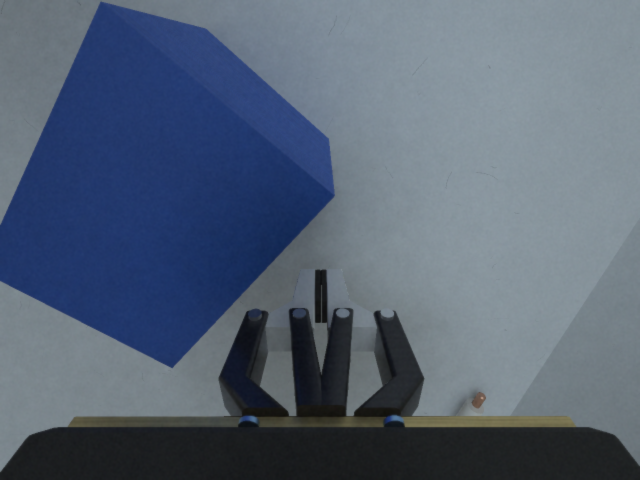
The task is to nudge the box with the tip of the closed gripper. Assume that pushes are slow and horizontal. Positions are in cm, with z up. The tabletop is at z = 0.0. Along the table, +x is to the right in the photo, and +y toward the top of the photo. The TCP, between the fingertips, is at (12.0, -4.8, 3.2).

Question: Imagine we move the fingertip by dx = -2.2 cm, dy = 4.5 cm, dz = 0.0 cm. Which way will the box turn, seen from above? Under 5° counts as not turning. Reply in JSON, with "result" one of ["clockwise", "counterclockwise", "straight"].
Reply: {"result": "counterclockwise"}

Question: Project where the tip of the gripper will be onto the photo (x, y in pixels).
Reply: (261, 178)

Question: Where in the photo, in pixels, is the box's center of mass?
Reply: (189, 191)

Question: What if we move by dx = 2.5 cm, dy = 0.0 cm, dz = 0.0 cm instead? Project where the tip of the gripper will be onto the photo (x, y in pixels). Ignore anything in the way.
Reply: (377, 280)

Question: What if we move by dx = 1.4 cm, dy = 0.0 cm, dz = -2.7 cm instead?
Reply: (349, 248)

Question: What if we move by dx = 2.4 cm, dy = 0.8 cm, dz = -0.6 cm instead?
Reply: (375, 257)

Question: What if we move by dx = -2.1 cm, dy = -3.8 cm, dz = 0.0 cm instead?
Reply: (277, 343)

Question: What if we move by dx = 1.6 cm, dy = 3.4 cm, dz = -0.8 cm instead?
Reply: (359, 199)
